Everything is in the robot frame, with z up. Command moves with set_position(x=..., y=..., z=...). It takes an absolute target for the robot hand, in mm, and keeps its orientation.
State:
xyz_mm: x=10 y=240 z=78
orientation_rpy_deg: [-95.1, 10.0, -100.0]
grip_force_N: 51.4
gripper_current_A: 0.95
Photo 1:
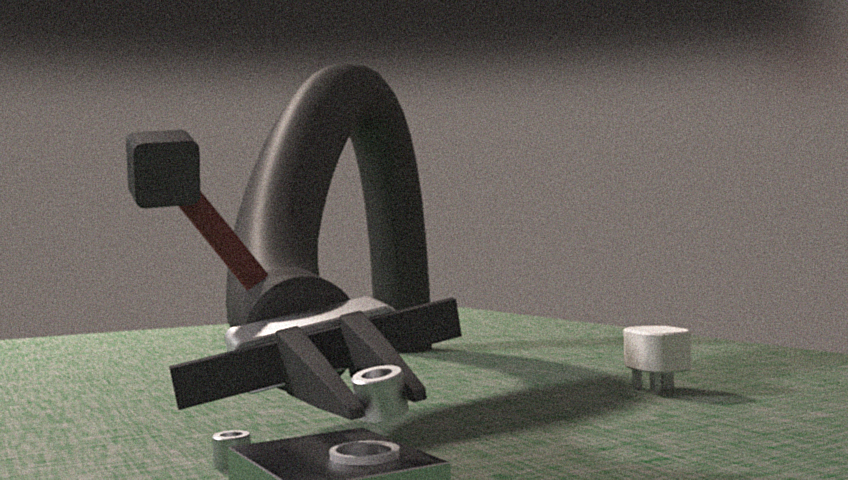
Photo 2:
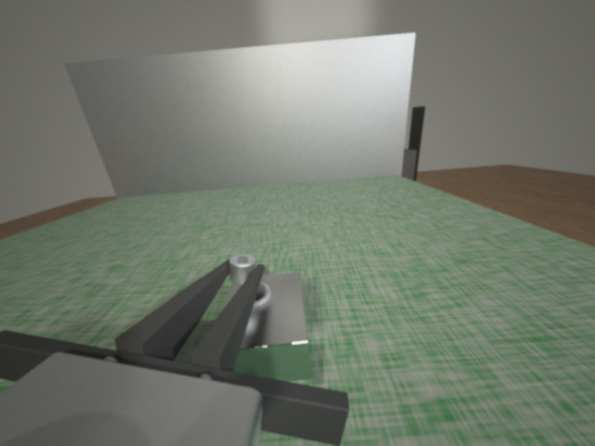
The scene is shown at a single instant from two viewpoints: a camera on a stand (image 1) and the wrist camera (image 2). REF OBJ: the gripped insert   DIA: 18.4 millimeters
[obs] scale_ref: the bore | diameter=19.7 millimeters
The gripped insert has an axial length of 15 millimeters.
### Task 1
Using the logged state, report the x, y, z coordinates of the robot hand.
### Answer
x=10 y=240 z=78
